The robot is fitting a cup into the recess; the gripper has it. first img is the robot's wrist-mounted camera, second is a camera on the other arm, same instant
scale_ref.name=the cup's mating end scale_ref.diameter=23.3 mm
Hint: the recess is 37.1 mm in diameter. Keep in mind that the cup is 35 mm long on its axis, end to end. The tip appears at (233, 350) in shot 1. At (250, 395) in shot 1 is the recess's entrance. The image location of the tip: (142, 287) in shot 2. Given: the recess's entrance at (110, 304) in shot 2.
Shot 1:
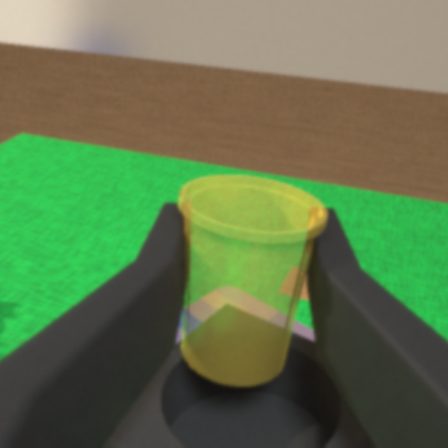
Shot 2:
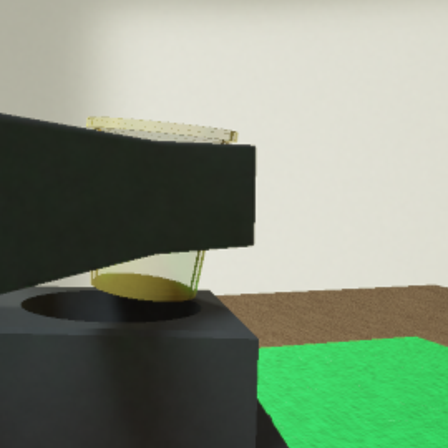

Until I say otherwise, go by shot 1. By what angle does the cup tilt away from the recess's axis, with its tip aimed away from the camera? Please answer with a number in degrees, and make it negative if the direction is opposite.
-3
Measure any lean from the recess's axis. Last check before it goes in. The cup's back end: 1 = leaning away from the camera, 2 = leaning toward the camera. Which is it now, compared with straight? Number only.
1
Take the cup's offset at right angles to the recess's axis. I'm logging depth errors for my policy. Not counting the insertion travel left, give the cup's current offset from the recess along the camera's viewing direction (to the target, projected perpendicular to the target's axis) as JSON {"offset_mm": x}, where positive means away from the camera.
{"offset_mm": 11}
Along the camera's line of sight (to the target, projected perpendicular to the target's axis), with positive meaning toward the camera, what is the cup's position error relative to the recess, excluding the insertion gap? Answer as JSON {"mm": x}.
{"mm": -11}
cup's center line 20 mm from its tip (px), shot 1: (244, 267)
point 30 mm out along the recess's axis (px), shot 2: (113, 158)
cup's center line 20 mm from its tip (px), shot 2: (153, 197)
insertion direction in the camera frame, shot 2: [-0.01, 1.00, 0.07]
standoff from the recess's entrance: 2 mm
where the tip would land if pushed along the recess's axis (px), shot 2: (142, 297)
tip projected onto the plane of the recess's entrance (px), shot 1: (232, 358)
